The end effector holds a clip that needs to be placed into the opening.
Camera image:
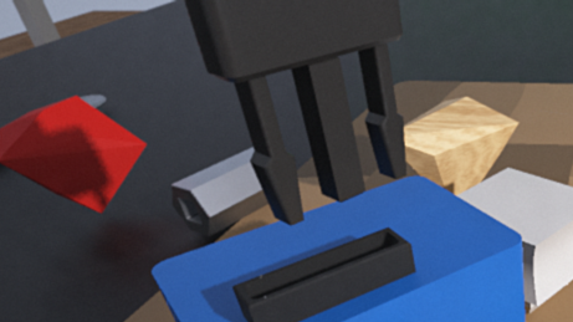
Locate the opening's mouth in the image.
(324, 263)

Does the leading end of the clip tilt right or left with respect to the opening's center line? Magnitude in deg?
Left, 1°

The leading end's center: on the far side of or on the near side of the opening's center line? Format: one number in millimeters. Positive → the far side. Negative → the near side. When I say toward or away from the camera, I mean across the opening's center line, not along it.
3

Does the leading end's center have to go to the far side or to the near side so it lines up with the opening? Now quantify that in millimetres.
Near side, 3 mm

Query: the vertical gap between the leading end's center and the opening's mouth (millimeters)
12 mm

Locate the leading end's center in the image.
(344, 194)

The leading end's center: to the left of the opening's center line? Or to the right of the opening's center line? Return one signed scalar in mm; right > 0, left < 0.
7

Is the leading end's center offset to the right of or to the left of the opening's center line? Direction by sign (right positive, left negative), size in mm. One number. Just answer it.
7

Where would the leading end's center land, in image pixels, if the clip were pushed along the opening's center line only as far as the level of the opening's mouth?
(356, 248)

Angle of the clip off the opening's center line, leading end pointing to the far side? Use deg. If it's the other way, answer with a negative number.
-1

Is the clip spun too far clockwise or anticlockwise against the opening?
anticlockwise

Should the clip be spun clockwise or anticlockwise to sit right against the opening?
clockwise

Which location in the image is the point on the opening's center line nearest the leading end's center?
(309, 208)
